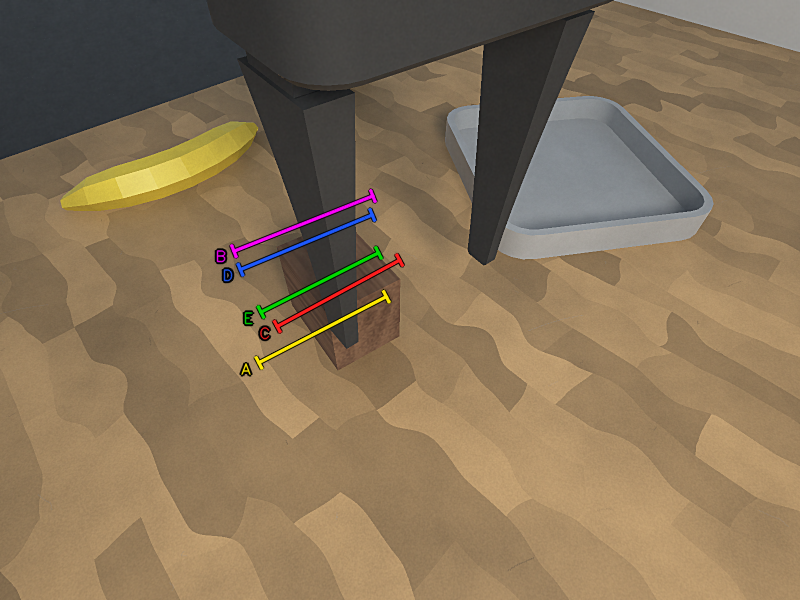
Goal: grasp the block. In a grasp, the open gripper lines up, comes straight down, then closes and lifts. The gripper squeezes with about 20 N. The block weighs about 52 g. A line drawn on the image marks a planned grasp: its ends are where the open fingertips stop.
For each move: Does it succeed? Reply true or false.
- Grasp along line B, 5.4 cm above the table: false
